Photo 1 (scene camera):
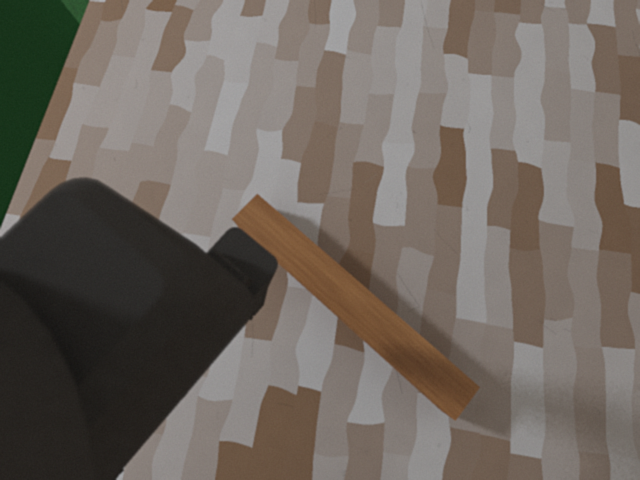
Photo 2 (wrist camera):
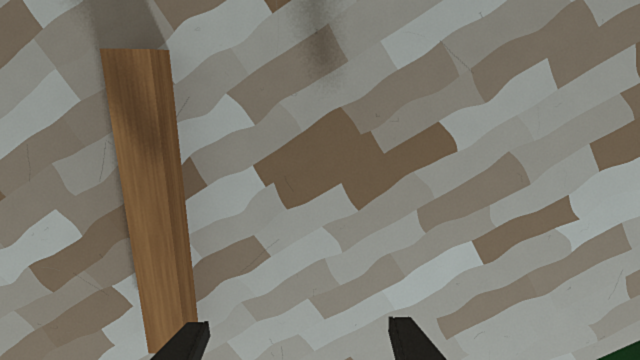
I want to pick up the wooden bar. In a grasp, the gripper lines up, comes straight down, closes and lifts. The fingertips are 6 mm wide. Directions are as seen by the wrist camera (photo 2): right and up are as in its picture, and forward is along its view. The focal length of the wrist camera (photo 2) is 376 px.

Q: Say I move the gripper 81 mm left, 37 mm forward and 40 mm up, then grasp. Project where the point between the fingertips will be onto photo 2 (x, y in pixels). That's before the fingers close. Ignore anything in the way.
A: (121, 203)

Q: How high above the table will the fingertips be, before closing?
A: 6 mm

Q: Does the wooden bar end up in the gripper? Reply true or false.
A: true

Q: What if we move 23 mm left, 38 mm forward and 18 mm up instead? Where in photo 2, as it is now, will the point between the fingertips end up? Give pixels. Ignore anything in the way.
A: (252, 254)

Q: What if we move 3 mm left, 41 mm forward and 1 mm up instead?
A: (297, 288)

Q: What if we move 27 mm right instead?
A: (376, 325)

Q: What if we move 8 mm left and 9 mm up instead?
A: (274, 301)
